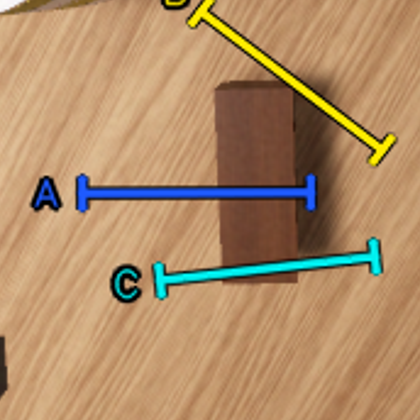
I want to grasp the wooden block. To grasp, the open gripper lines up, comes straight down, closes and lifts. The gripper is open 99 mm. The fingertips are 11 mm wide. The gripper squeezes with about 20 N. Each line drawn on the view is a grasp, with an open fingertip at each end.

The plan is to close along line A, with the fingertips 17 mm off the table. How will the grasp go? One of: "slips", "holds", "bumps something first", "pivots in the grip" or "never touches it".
holds
